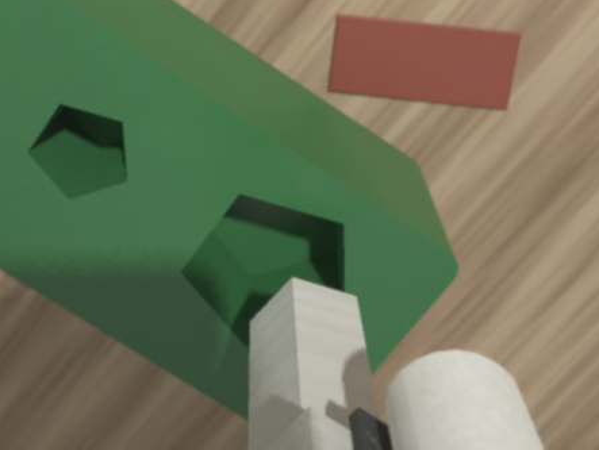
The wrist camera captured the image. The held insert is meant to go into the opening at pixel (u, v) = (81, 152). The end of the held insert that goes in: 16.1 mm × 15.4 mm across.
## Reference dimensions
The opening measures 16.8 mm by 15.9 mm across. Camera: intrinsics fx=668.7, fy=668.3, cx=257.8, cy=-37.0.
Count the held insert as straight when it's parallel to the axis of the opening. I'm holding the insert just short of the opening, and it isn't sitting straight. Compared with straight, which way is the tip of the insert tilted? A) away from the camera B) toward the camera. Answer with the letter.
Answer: B
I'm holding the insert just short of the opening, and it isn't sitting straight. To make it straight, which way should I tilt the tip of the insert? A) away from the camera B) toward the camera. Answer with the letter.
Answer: A
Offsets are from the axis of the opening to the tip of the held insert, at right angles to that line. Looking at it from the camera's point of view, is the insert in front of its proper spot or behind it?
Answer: behind
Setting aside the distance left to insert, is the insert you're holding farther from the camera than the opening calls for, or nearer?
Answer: Farther
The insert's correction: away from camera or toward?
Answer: Toward the camera.
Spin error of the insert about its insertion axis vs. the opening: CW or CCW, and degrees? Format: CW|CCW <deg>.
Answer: CW 4
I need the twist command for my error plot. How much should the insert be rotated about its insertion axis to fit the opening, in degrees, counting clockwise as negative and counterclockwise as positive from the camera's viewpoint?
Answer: 4°
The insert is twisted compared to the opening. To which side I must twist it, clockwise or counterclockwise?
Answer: Counterclockwise
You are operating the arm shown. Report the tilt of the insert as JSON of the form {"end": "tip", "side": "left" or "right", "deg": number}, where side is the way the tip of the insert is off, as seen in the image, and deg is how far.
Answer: {"end": "tip", "side": "left", "deg": 3}
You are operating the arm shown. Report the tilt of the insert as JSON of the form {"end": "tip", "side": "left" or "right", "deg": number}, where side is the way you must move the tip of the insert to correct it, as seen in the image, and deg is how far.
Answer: {"end": "tip", "side": "right", "deg": 3}
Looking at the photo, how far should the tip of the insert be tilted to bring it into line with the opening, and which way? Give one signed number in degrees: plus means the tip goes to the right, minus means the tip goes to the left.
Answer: 3°
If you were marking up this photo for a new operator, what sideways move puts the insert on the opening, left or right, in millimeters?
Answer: Left, 40.0 mm
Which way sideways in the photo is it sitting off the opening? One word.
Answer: right
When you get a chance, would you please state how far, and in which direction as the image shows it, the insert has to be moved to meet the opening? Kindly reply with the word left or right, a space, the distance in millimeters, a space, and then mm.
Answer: left 40.0 mm
